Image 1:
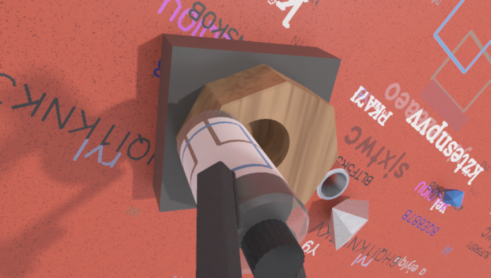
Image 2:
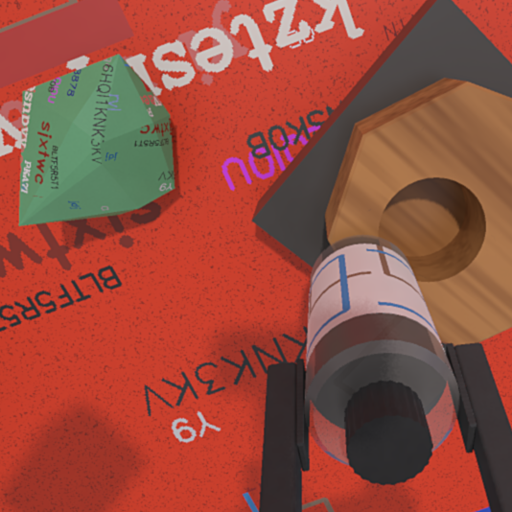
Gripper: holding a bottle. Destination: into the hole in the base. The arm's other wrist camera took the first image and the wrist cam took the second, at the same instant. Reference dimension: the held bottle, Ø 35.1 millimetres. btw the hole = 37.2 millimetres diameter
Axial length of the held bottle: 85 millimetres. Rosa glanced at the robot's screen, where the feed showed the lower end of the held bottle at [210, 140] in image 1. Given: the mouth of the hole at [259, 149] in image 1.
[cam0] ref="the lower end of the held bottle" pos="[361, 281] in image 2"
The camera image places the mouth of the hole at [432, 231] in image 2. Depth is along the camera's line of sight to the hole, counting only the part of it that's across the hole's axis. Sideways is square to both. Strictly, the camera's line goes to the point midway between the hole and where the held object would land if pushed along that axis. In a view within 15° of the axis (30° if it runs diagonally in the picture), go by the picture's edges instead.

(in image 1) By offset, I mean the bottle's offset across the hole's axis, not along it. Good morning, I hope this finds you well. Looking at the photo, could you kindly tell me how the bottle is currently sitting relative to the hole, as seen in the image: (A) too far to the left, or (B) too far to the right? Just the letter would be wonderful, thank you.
A

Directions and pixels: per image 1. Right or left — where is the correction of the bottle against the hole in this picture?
Right

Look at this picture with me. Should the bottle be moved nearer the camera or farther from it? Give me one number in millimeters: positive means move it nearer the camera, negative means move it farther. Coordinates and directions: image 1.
-23.7 mm

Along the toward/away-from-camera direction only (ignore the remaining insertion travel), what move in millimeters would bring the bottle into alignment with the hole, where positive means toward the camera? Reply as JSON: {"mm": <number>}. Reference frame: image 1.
{"mm": -23.7}

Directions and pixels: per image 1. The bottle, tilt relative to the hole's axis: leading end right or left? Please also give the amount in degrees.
Right, 1.2°

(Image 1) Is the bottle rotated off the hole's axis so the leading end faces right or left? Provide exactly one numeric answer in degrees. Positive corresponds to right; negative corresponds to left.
+1.2

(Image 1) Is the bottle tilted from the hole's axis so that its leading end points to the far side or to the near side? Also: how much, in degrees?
Far side, 1.4°
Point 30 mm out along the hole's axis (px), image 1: [283, 180]
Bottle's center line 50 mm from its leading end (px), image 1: [243, 198]
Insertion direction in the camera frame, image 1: [-0.35, -0.45, 0.82]
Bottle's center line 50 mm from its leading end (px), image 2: [374, 358]
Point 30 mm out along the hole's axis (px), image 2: [454, 262]
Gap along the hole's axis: 0.06 cm
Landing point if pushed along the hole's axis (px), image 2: [361, 280]
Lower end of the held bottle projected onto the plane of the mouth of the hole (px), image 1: [210, 139]
